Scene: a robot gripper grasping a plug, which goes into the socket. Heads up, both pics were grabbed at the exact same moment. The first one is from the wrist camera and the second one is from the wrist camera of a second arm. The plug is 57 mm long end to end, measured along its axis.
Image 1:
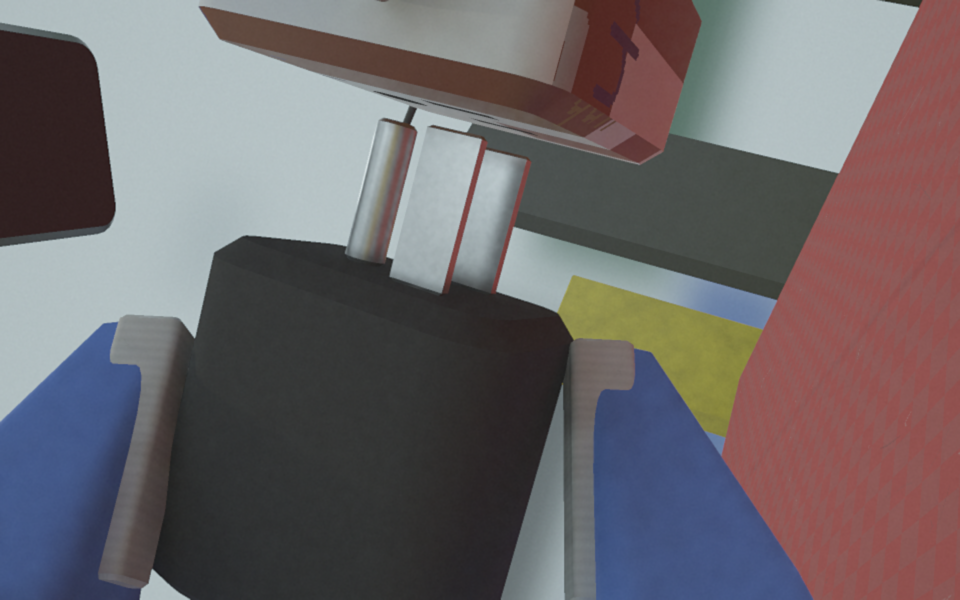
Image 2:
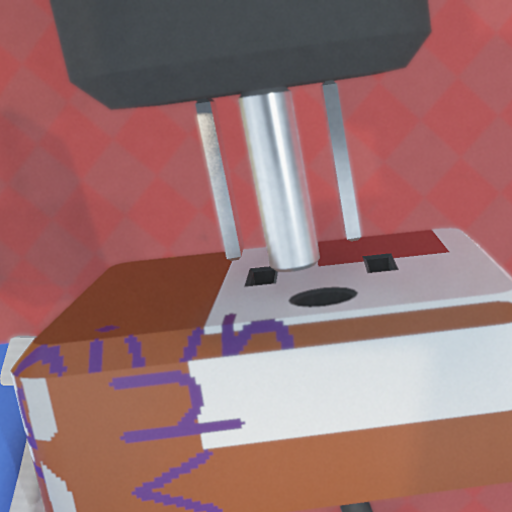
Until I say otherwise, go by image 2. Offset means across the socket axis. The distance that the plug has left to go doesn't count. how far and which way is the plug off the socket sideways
2 mm left

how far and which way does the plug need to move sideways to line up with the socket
2 mm right

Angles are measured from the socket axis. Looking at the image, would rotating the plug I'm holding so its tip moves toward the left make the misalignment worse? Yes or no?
No

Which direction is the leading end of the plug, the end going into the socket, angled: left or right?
right

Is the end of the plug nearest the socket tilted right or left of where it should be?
right

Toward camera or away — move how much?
2 mm toward the camera.

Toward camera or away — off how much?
2 mm away from the camera.

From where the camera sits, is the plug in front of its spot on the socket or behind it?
behind
